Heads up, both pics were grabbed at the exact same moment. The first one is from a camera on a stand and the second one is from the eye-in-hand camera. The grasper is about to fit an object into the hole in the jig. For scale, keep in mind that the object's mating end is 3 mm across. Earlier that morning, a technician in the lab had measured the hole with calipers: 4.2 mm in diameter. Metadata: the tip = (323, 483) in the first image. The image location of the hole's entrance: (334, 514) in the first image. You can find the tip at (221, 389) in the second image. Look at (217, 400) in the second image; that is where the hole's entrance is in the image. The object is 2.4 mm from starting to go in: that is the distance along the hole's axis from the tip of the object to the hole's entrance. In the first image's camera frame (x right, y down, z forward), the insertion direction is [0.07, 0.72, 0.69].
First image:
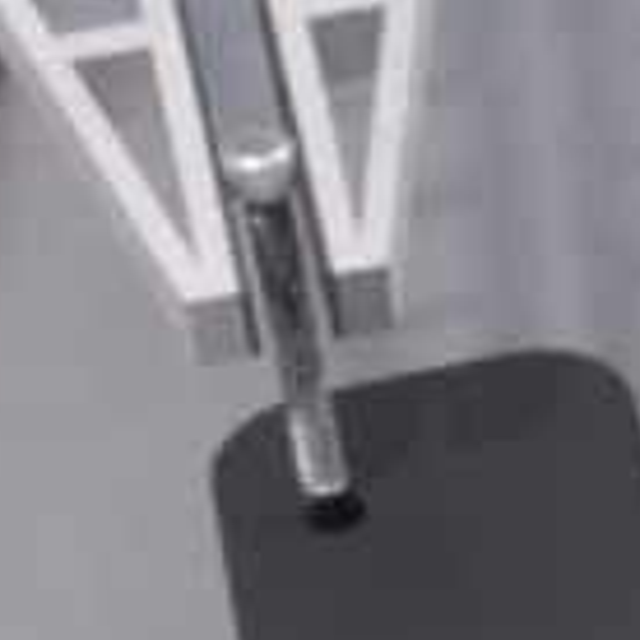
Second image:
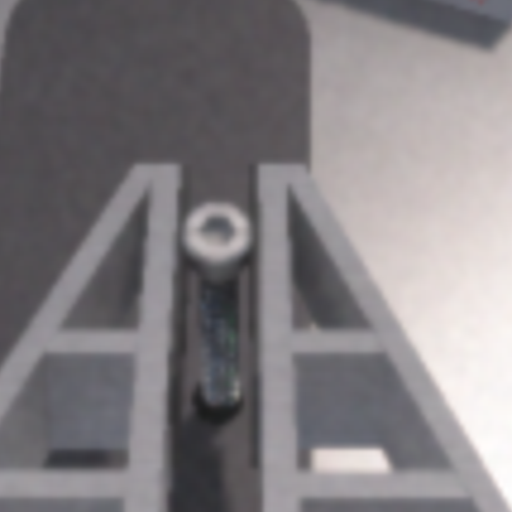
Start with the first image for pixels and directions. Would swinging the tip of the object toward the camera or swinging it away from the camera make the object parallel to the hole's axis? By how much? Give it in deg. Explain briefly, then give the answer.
If it were straight, the object would be seen about 53° from end-on
It's seen about 57° from end-on
Its tail end leans 57 - 53 = 4° away from the camera, so its tip points toward the camera
So: away, 4°
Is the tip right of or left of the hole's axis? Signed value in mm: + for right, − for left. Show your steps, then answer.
Tip at (323, 483), hole at (334, 514)
Gap along the axis ≈ 2.4 mm
Pushed straight in, it lands at (331, 511)
Its miss has a component of 2.9 px left
Scale that way ≈ 15.46 px/mm
Offset = 2.9 / 15.46 = 0.2 mm
So: -0.2
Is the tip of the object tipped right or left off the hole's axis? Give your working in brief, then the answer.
Tip at (323, 483)
20 mm back along its center line: (270, 217)
If it were straight, that would be at (260, 231)
The difference has a component of 12.2 px right
At about 16.34 px/mm, that's 12.2 / 16.34 = 0.7 mm
Its tail end leans asin(0.7 / 20) = 2° that way, so its tip points left
So: left
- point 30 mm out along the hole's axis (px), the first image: (239, 131)
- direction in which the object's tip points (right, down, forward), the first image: [0.05, 0.77, 0.64]
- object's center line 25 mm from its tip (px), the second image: (217, 233)
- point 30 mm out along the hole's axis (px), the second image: (229, 185)
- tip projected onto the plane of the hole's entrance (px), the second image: (220, 404)
